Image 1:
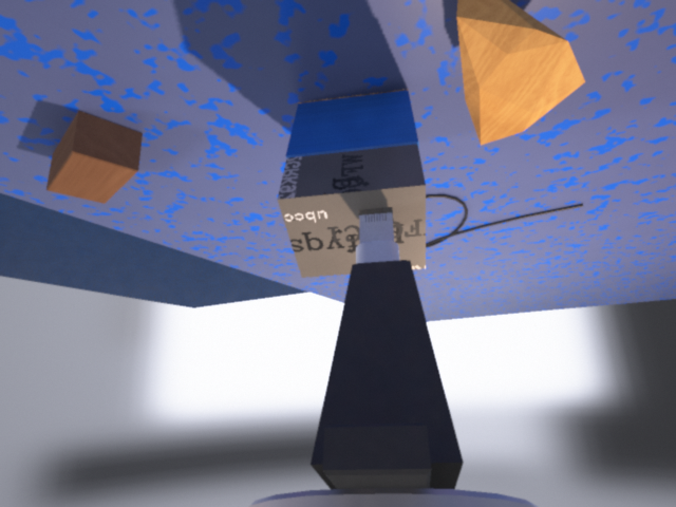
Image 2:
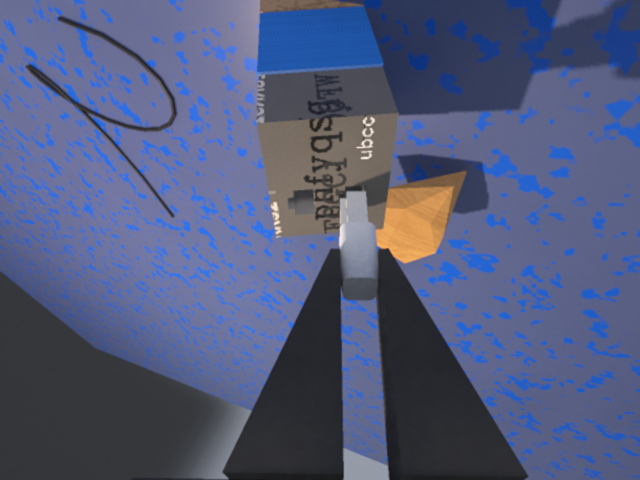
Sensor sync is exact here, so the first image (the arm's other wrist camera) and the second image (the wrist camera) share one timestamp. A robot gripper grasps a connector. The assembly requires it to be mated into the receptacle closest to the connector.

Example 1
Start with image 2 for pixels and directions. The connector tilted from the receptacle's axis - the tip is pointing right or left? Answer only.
right
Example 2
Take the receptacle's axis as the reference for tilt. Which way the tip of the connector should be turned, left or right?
It should be turned to the left.
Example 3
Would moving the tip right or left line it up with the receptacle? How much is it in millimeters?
right, 0.1 mm
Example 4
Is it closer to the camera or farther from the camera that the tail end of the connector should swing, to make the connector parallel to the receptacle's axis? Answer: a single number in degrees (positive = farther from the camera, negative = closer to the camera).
1.3
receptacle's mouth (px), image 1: [376, 216]
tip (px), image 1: [376, 220]
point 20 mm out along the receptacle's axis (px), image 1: [377, 255]
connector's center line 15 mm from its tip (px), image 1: [377, 251]
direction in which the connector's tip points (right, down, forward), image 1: [0.02, -0.77, 0.64]
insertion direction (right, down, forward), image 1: [0.02, -0.70, 0.71]
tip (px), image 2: [355, 202]
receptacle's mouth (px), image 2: [355, 198]
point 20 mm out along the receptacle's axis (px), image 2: [362, 241]
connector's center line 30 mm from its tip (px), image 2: [359, 272]
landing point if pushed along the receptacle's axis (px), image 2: [354, 198]
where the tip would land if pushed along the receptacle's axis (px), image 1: [376, 216]
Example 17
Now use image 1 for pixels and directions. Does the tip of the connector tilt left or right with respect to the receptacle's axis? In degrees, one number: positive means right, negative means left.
0.2
